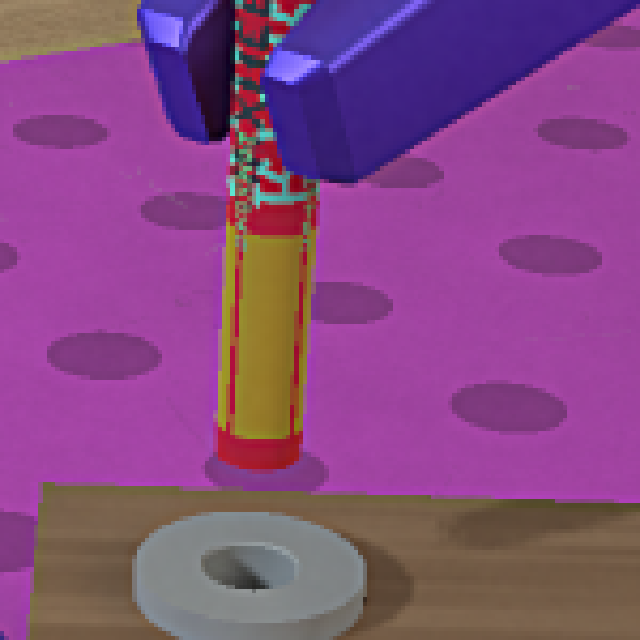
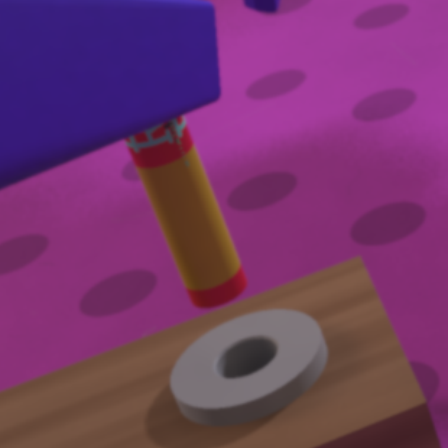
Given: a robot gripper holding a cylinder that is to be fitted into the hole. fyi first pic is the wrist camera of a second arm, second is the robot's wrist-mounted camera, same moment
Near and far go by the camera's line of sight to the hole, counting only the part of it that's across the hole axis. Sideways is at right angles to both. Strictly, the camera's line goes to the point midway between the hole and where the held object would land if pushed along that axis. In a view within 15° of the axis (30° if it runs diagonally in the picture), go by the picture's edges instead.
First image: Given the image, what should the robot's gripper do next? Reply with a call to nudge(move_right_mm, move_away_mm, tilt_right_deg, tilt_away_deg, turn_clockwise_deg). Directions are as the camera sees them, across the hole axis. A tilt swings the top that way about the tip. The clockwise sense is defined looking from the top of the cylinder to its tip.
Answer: nudge(-0.1, -0.3, 0, 0, 0)
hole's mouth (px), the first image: (250, 565)
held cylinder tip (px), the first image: (257, 451)
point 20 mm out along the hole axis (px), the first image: (263, 337)
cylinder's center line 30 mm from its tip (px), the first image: (280, 81)
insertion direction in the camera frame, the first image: [-0.05, 0.83, 0.56]
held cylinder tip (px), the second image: (219, 290)
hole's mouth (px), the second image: (246, 356)
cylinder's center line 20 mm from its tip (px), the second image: (161, 147)
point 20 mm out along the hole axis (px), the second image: (192, 220)
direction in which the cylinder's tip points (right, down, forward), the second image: [0.21, 0.87, 0.44]
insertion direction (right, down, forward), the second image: [0.21, 0.87, 0.44]
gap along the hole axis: 10.1 mm
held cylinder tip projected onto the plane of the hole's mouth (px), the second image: (245, 358)
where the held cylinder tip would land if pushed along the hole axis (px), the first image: (251, 563)

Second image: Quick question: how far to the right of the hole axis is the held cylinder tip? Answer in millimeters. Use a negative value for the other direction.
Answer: -0.1
